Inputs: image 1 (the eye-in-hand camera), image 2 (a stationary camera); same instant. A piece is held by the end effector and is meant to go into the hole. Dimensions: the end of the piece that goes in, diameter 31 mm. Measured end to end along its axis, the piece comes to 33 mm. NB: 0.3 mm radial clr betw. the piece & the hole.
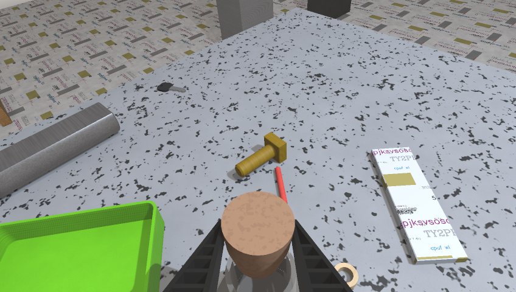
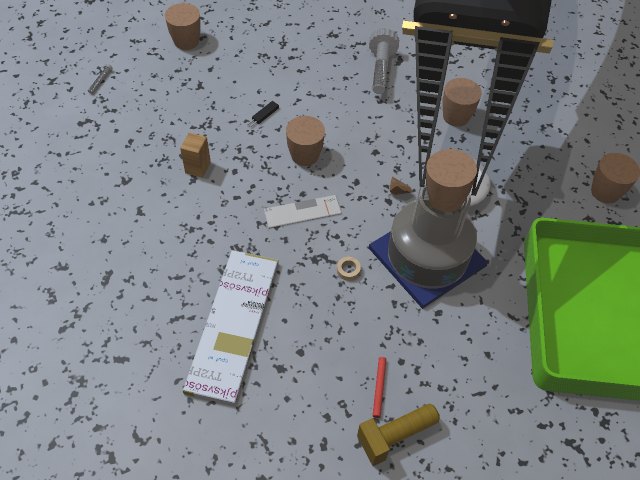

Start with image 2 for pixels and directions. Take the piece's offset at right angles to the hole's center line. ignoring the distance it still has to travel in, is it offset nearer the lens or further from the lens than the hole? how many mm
nearer the lens, 5.1 mm
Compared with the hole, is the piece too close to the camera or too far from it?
Too close
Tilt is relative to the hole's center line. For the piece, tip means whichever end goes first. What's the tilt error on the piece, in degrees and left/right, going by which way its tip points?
4.0° right
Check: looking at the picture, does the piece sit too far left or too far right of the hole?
Too far right
